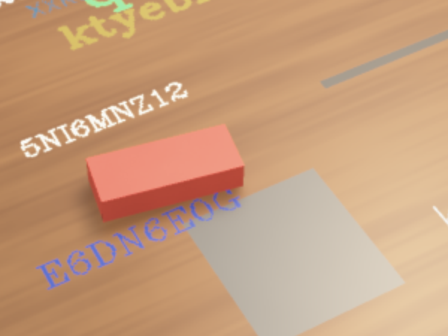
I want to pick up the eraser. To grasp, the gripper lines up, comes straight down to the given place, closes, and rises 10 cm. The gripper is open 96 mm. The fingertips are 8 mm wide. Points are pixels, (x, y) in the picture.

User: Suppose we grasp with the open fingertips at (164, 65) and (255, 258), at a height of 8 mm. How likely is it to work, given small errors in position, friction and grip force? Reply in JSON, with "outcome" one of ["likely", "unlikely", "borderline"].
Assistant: {"outcome": "likely"}
